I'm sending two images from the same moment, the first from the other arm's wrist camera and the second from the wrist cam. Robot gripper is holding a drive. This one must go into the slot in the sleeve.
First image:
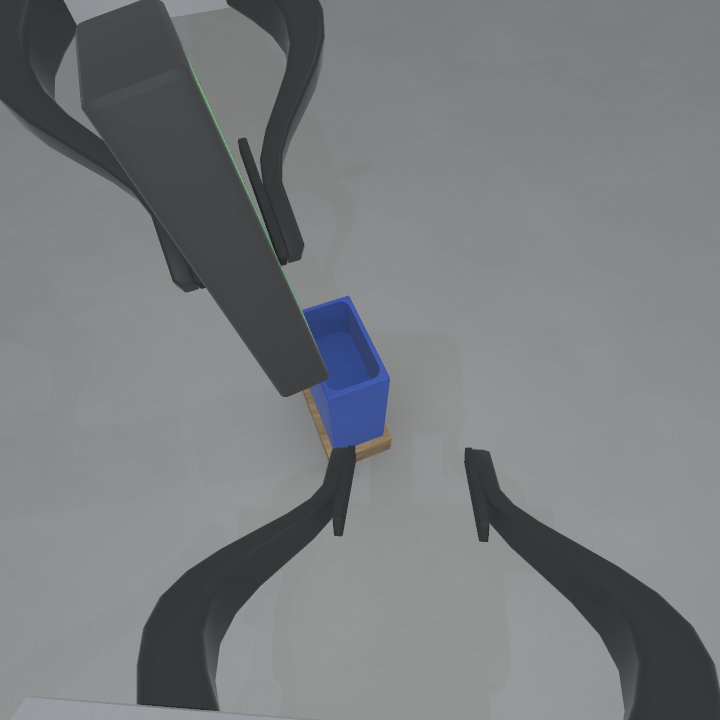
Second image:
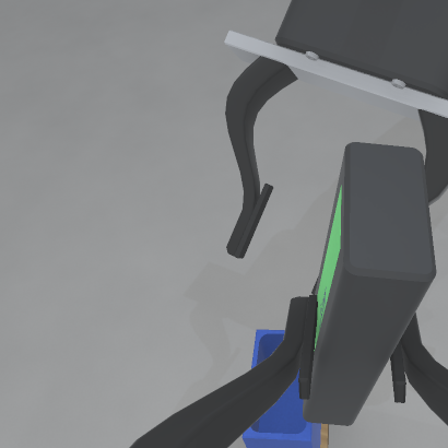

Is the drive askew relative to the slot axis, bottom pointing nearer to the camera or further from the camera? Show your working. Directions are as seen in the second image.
Bottom at (329, 373)
50 mm back along its center line: (355, 297)
If it were straight, that would be at (322, 283)
The difference has a component of 17.5 px nearer to the camera
At about 3.66 px/mm, that's 17.5 / 3.66 = 4.8 mm
Its top leans asin(4.8 / 50) = 6° that way, so its bottom points further from the camera
Answer: further
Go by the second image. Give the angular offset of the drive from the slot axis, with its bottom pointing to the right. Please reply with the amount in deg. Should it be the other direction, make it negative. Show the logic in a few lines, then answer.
Bottom at (329, 373)
50 mm back along its center line: (355, 297)
If it were straight, that would be at (322, 283)
The difference has a component of 28.9 px to the right
At about 4.22 px/mm, that's 28.9 / 4.22 = 6.8 mm
Its top leans asin(6.8 / 50) = 8° that way, so its bottom points to the left
Answer: -8
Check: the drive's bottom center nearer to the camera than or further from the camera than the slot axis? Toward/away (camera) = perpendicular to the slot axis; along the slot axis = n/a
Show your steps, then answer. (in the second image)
The second image: bottom at (329, 373), slot at (281, 380)
The first image: bottom at (292, 351), slot at (338, 343)
Let g be the gap along the axis, d the offset away from the second image's camera, and s the offset to the right in the second image
s ≈ 15.2 mm
In the second image it looks -1.8 mm out along the axis: 0.41 g + 0.91 d - 0.1 s = -1.8
In the first image it looks -1.5 mm out along the axis: 0.55 g - 0.73 d - 0.41 s = -1.5
Solving: g = 5.1 mm, d = -2.6 mm
Answer: nearer
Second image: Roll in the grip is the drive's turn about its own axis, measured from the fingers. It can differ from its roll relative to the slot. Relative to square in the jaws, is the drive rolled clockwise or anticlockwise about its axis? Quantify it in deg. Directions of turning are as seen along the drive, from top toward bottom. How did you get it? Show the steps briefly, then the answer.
Across its bottom, its midline runs from (307, 371) to (351, 375)
Square in the fingers, that would run from (307, 371) to (351, 375)
So it's rolled about 0°
Answer: 0°
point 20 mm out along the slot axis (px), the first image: (336, 305)
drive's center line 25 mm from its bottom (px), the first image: (264, 300)
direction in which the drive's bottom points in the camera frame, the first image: [0.17, 0.51, 0.84]
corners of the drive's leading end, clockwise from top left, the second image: (310, 328), (351, 332), (351, 423), (305, 419)
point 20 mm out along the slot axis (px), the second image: (274, 351)
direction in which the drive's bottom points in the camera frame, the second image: [-0.07, 0.62, 0.78]
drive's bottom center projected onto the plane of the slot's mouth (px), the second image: (330, 380)
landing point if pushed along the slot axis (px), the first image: (294, 359)
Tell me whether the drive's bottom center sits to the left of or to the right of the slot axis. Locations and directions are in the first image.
left
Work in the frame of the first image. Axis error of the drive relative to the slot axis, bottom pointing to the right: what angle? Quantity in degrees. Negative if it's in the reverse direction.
9
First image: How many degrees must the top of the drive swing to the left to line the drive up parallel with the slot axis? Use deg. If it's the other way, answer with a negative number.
-9
